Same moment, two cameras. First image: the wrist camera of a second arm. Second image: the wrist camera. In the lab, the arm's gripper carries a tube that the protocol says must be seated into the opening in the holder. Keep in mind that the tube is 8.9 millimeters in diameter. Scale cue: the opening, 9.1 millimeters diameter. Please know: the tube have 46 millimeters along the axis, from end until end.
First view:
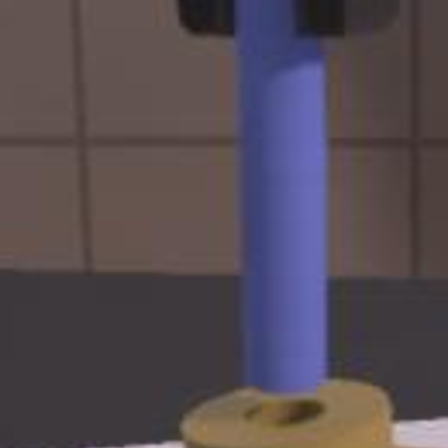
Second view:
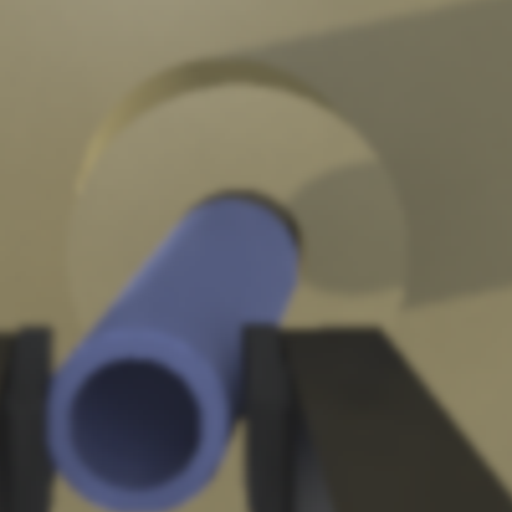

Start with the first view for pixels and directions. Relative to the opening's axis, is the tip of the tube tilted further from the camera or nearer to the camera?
Further
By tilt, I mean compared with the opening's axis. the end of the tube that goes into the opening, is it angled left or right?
left
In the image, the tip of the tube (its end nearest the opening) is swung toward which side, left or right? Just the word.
left
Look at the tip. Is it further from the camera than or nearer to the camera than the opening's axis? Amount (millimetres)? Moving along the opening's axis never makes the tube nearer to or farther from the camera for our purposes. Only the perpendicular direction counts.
0.3 mm nearer
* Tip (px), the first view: (285, 379)
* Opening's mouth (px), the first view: (284, 413)
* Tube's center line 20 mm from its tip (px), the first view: (282, 203)
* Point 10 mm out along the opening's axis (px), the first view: (273, 326)
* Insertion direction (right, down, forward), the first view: [0.16, 0.92, 0.35]
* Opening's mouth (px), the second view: (238, 255)
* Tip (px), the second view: (230, 266)
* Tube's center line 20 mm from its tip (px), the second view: (197, 322)
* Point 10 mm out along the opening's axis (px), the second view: (244, 278)
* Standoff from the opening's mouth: 4.0 mm
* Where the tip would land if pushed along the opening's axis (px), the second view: (228, 258)
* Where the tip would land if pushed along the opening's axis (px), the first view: (289, 413)
